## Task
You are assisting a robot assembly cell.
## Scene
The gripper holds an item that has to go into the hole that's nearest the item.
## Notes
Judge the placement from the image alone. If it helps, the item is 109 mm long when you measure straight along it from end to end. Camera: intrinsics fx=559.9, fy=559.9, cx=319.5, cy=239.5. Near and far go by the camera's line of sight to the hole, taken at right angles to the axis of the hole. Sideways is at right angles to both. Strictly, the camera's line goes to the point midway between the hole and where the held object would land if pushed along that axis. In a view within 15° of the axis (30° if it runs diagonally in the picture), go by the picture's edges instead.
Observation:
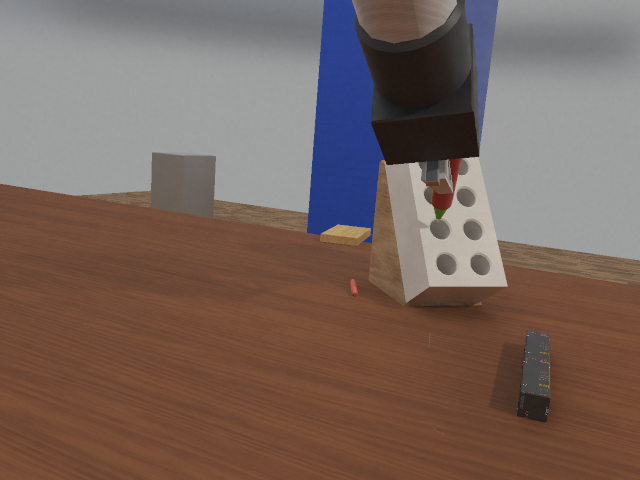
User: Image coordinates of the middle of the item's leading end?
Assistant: [437, 221]
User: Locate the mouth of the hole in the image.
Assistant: [440, 228]
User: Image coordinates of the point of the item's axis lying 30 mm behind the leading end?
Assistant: [442, 199]
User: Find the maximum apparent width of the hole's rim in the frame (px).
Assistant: 22 px
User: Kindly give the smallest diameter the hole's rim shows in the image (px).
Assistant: 18 px
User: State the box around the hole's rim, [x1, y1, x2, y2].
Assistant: [430, 218, 450, 238]
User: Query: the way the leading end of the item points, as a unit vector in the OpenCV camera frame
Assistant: [0.06, 0.57, 0.82]
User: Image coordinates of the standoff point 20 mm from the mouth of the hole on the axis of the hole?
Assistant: [451, 219]
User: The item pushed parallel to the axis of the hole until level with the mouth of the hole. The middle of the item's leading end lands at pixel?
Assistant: [432, 226]
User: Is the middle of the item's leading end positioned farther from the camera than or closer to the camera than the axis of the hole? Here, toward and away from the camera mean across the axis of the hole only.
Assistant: Closer
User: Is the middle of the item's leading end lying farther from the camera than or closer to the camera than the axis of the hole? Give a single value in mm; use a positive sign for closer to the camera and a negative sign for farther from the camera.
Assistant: 4.5
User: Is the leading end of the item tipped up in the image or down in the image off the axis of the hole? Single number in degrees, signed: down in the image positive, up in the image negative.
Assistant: 21
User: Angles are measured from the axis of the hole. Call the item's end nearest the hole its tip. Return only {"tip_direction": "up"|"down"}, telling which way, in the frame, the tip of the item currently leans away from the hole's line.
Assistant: {"tip_direction": "down"}
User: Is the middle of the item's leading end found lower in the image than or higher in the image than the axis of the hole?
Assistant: Higher
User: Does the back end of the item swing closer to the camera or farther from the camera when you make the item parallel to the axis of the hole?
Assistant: Farther
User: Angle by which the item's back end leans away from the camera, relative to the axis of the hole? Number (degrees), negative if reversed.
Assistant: -6
